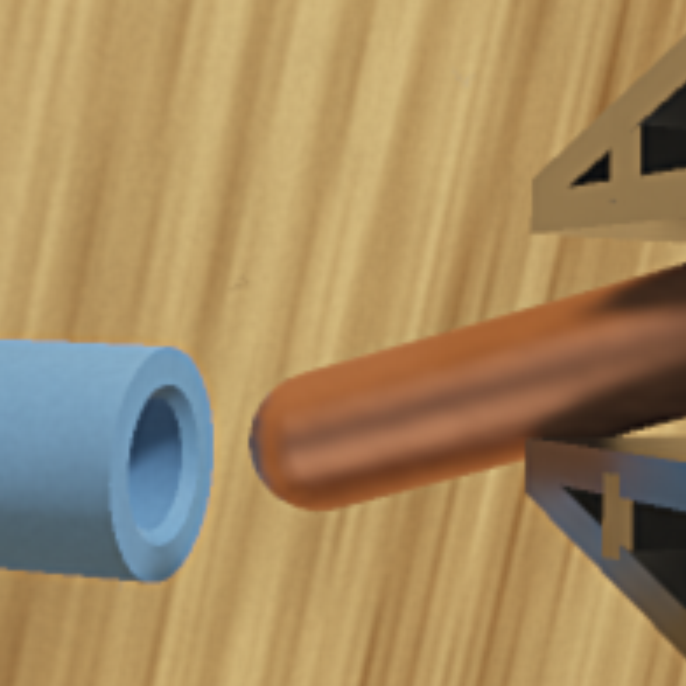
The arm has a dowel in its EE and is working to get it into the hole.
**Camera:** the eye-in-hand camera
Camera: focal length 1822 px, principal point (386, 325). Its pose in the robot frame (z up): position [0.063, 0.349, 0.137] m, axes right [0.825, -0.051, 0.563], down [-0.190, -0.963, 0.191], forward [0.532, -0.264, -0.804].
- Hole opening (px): (164, 464)
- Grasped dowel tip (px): (257, 458)
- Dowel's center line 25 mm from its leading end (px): (639, 353)
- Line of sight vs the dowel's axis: 67°
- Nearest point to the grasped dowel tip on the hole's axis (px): (288, 473)
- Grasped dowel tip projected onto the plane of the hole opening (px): (129, 449)
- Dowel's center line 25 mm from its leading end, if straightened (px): (653, 484)
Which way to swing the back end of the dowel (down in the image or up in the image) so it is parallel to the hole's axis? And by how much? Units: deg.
Down, 18°
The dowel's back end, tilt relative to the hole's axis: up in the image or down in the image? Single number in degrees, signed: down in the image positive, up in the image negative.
-18
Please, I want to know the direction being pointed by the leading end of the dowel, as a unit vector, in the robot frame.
[-0.64, -0.29, -0.71]
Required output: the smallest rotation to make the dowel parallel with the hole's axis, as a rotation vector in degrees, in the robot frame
[14, -5, -10]
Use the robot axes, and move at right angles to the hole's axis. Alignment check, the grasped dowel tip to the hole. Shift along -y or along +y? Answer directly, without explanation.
-y
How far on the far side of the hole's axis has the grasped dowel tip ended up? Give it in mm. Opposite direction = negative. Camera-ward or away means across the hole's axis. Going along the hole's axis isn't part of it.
-5.4
